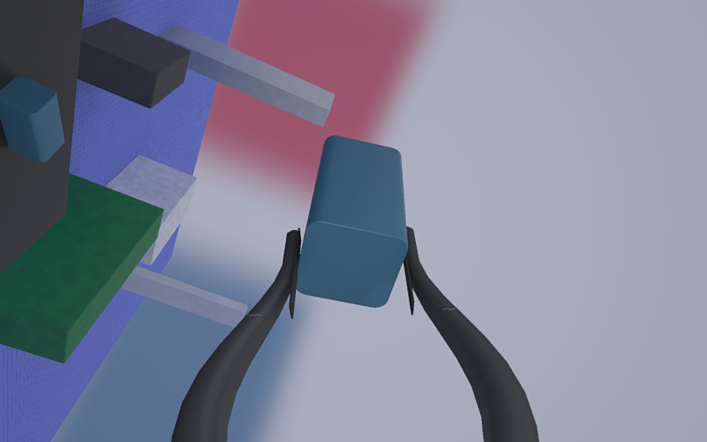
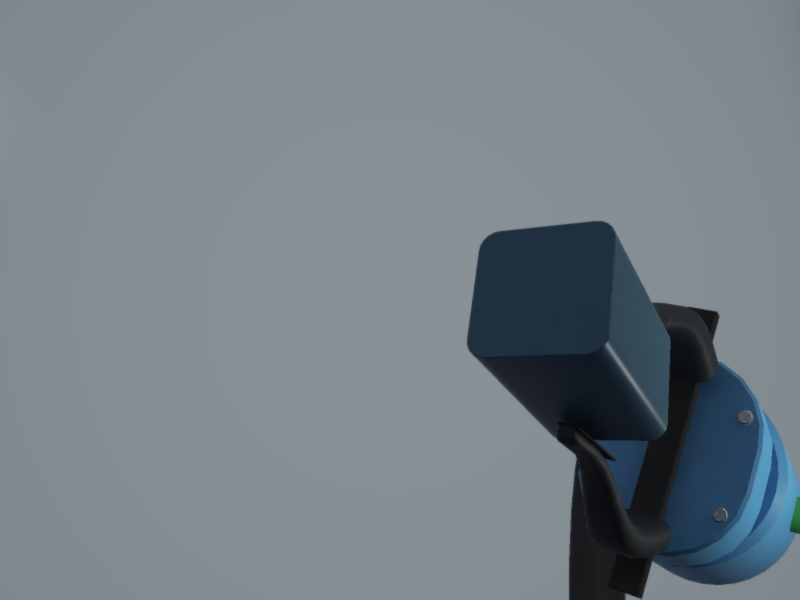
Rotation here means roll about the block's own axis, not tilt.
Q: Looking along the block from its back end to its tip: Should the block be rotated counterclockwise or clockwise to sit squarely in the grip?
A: Counterclockwise
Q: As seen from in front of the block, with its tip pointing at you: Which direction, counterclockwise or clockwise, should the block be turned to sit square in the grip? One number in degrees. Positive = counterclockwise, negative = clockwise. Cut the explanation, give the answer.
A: -14
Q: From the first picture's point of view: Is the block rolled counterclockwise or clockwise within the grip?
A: Clockwise
